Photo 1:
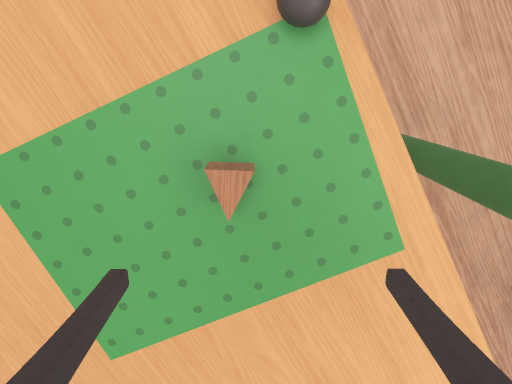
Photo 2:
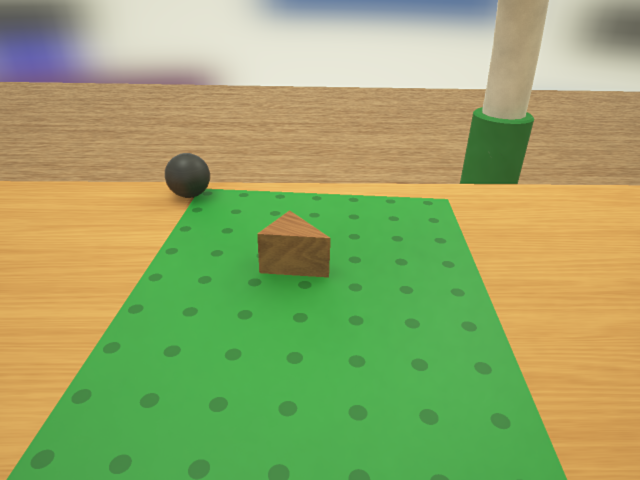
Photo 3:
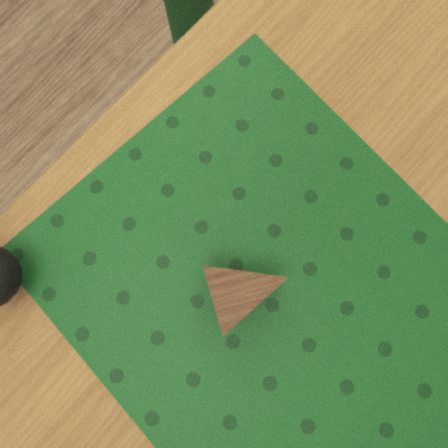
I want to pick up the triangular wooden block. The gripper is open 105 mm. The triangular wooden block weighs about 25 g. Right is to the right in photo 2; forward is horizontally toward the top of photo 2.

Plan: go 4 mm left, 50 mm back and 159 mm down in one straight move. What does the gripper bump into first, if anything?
Nothing
